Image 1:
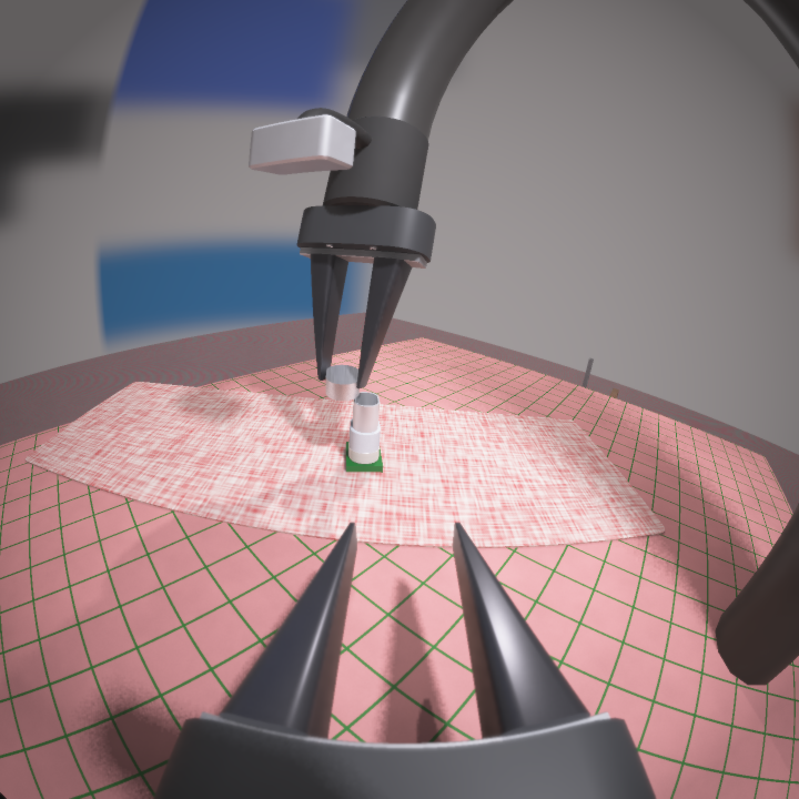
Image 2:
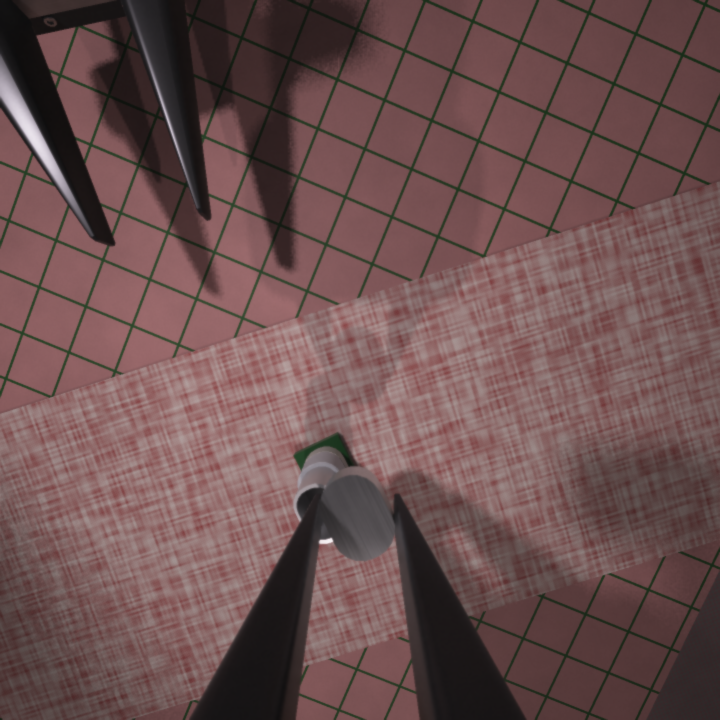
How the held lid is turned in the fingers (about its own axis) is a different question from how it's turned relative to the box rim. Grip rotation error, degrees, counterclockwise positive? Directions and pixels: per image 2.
+27°
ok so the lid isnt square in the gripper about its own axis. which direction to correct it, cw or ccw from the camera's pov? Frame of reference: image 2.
cw
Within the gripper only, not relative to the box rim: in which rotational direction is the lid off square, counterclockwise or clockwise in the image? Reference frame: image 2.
Counterclockwise
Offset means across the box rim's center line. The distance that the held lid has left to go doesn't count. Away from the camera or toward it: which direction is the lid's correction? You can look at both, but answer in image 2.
Away from the camera.
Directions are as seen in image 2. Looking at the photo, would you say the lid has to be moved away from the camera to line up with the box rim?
Yes
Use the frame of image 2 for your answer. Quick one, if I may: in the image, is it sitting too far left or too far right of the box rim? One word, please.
right
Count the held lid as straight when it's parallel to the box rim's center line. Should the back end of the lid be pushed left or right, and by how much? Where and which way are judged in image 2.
Right, 3°
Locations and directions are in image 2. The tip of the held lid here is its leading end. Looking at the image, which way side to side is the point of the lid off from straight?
Right
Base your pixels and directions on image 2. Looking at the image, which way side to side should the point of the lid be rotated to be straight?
Left
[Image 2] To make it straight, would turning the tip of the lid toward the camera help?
Yes
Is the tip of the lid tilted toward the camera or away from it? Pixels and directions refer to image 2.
away
